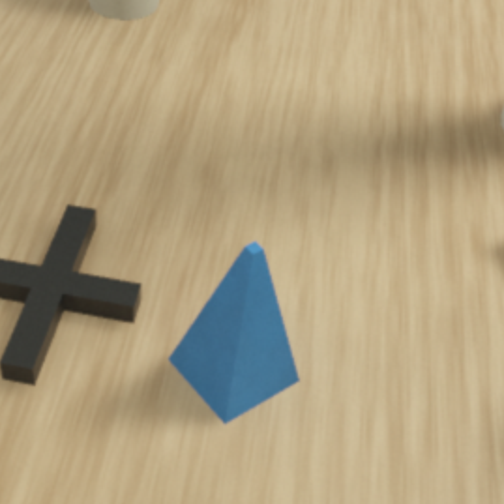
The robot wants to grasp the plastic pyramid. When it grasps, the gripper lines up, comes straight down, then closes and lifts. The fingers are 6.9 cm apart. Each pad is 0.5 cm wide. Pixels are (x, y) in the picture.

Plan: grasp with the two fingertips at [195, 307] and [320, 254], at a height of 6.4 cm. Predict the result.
It's held firmly, and lifts cleanly.
